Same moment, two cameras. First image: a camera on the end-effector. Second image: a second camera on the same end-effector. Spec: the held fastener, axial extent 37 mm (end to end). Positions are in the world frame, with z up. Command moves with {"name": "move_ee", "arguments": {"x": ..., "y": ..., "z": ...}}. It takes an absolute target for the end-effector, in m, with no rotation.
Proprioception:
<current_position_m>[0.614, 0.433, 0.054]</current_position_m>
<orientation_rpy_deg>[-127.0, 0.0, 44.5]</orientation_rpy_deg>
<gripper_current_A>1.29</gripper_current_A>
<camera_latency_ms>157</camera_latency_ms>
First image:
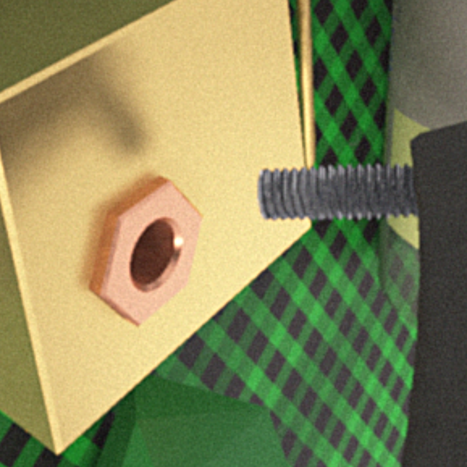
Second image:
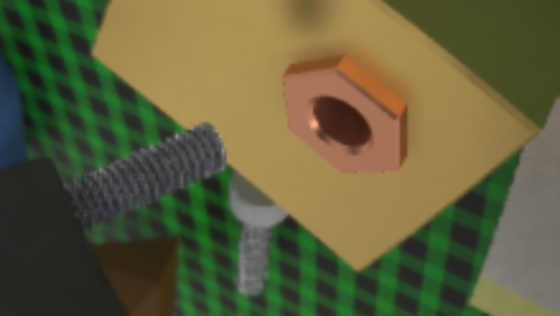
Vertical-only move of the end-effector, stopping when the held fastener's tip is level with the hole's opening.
{"name": "move_ee", "arguments": {"x": 0.614, "y": 0.433, "z": 0.045}}
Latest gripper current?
1.29 A
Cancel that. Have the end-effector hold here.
{"name": "move_ee", "arguments": {"x": 0.614, "y": 0.433, "z": 0.054}}
